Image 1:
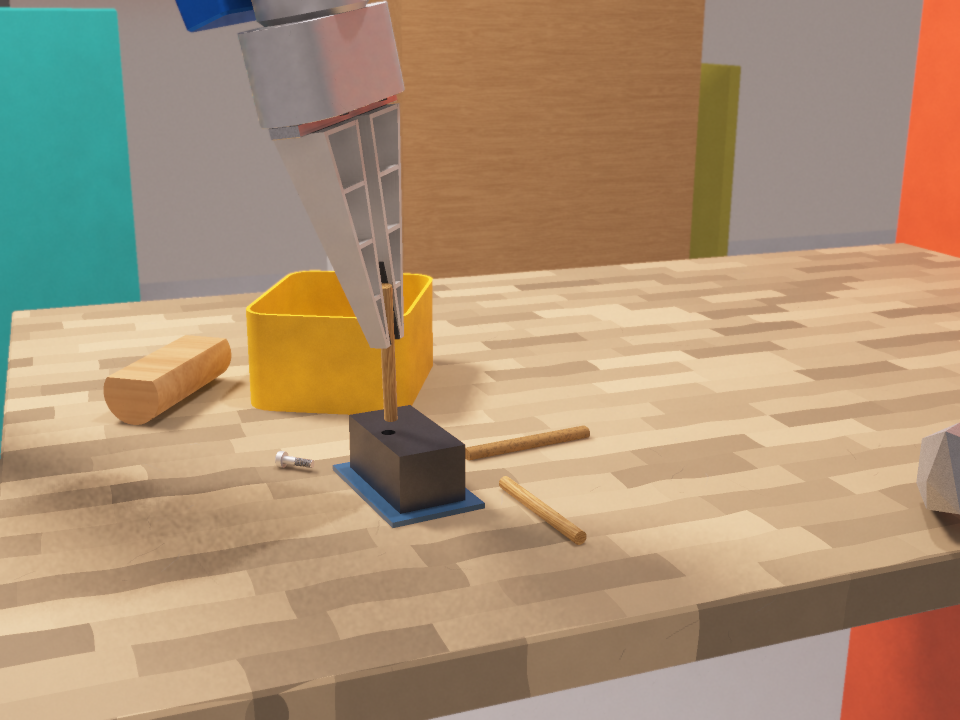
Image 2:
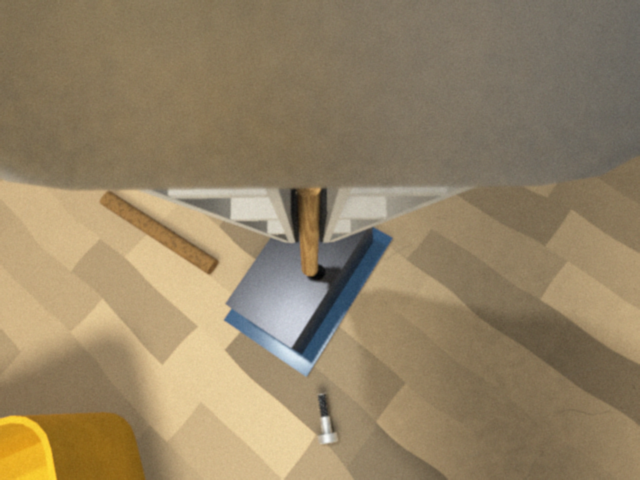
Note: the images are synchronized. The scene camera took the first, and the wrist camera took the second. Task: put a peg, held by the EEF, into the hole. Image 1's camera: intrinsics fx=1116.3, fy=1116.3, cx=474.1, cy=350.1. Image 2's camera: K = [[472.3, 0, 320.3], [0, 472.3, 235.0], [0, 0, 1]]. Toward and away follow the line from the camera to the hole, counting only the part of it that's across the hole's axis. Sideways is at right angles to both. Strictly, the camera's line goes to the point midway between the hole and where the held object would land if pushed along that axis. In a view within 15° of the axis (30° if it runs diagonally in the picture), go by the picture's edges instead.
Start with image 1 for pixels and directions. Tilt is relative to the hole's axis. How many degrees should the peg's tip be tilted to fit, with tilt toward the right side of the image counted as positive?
-1.5°
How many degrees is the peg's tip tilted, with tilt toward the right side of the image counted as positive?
1.5°
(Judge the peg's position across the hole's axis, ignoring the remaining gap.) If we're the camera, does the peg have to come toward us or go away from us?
toward us
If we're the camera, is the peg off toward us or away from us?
away from us
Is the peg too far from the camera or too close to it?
Too far from the camera, by 2.3 mm.
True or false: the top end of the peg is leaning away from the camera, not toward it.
False
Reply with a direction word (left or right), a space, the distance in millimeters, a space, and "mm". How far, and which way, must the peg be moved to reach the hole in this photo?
left 1.5 mm
